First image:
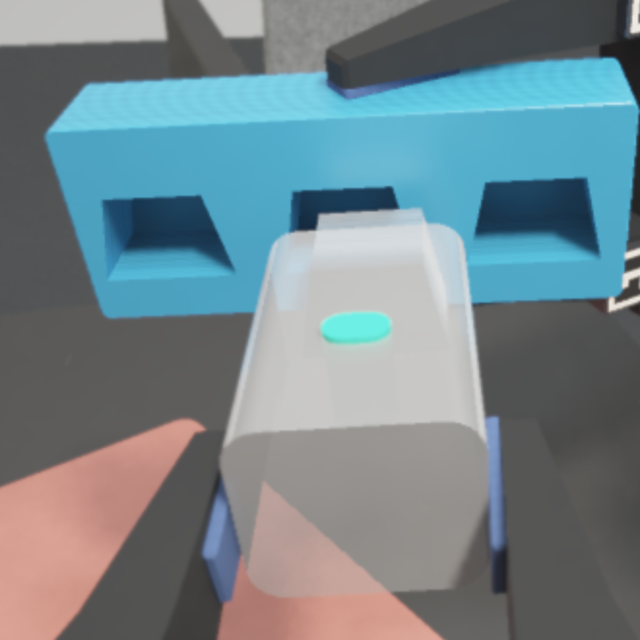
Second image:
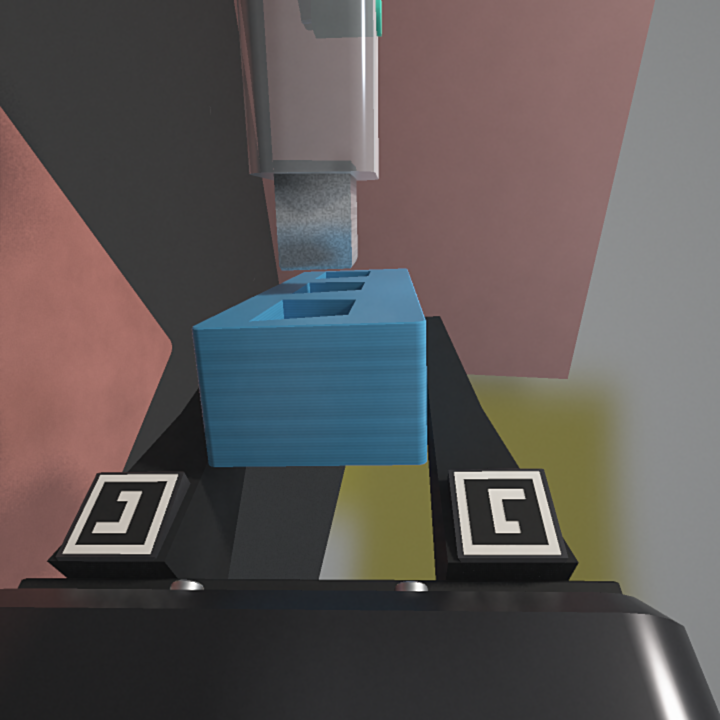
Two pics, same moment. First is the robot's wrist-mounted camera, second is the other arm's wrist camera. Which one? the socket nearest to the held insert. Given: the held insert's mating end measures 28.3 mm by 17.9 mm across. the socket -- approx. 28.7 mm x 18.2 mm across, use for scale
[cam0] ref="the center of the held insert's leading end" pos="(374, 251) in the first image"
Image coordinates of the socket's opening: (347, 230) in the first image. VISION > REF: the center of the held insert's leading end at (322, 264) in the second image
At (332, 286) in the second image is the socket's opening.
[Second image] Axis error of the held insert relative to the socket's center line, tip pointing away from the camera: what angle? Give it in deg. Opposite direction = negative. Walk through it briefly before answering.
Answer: If it were straight, the held insert would be seen about 86° from end-on
It's seen about 84° from end-on
Its back end leans 86 - 84 = 2° toward the camera, so its tip points away from the camera
=> 2
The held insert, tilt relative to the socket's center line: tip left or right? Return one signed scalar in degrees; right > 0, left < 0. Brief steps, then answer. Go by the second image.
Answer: Tip at (322, 264)
50 mm back along its center line: (315, 60)
If it were straight, that would be at (310, 63)
The difference has a component of 4.9 px right
At about 4.02 px/mm, that's 4.9 / 4.02 = 1.2 mm
Its back end leans asin(1.2 / 50) = 1° that way, so its tip points left
=> -1
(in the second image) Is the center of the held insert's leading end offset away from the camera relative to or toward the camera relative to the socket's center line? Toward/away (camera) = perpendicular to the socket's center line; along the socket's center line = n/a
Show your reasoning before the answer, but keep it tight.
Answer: The second image: tip at (322, 264), socket at (332, 286)
The first image: tip at (374, 251), socket at (347, 230)
Let g be the gap along the axis, d the offset away from the second image's camera, and s the offset to the right in the second image
s ≈ -2.3 mm
In the second image it looks 6.1 mm out along the axis: 0.99 g + 0.11 d = 6.1
In the first image it looks 6.2 mm across the axis (right is positive): -0.92 d - 0.39 s = 6.2
Solving: g = 6.8 mm, d = -5.8 mm
=> toward
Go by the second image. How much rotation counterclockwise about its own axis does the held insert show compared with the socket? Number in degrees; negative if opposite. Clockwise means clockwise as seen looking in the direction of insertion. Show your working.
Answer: Across its tip, its midline runs from (292, 264) to (353, 264)
Matched to the socket, that would run from (292, 264) to (353, 264)
So it's rolled about 0°
=> 0
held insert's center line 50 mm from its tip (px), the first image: (368, 383)
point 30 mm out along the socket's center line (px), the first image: (335, 303)
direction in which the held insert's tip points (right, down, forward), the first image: [-0.03, -0.65, 0.76]
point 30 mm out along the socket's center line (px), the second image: (326, 177)
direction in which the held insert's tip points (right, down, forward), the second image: [0.01, 0.96, 0.28]
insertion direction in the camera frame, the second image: [0.04, 0.97, 0.24]
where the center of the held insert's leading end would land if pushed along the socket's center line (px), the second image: (324, 289)
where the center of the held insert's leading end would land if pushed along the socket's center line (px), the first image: (376, 236)
